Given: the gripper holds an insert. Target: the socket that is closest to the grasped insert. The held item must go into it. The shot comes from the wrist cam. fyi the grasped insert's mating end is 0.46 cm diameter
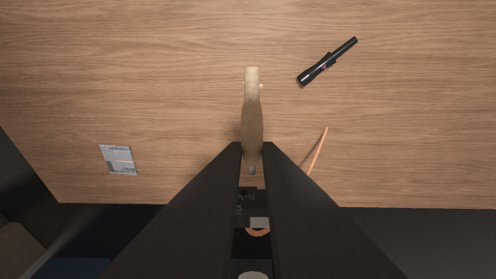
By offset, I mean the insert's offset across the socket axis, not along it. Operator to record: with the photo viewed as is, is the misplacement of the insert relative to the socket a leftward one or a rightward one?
Rightward
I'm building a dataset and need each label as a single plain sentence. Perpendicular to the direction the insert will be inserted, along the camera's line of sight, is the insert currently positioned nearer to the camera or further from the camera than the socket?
It is positioned further from the camera.
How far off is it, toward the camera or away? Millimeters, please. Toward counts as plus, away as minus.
-2.9 mm
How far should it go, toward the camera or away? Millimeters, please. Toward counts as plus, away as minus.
+2.9 mm
